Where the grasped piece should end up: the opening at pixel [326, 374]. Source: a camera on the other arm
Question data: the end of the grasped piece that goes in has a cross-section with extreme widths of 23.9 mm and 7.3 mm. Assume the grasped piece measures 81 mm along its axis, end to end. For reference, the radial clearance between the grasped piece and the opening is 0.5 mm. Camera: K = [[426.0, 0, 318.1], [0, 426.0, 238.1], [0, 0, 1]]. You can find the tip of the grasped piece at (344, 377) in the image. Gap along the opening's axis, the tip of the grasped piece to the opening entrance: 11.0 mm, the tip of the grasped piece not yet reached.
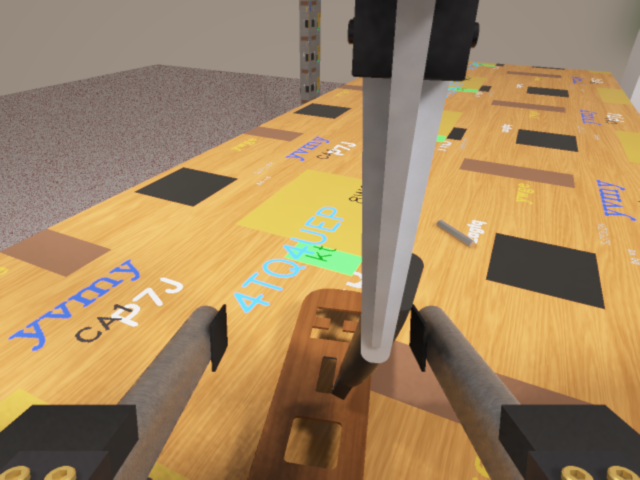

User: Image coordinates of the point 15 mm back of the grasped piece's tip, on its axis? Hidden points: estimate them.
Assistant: (353, 363)
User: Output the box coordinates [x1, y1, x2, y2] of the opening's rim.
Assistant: [315, 355, 337, 394]
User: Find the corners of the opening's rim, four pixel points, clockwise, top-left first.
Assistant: (322, 355), (337, 357), (331, 394), (315, 391)
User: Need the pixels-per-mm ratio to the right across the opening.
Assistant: 1.9
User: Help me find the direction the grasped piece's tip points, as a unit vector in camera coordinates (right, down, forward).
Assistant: [-0.23, 0.67, 0.70]
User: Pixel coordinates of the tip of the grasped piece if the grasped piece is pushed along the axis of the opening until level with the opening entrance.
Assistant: (343, 392)
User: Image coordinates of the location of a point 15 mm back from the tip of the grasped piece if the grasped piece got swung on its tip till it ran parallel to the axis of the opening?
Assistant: (346, 355)
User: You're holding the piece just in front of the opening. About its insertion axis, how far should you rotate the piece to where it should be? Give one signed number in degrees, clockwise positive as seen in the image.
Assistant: -11°
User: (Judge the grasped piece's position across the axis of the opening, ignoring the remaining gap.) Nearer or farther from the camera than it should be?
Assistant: nearer
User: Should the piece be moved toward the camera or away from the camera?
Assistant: away from the camera
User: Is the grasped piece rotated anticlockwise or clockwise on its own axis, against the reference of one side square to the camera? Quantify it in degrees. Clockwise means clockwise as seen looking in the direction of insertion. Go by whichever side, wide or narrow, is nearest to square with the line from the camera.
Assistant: 9° anticlockwise
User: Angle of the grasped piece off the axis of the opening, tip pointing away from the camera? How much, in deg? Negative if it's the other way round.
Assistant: 14
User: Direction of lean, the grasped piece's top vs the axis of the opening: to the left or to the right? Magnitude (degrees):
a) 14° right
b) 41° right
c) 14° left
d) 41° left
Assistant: a
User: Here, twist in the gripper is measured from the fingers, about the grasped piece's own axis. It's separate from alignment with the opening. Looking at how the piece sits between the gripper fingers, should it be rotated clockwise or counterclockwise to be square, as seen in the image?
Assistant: Counterclockwise
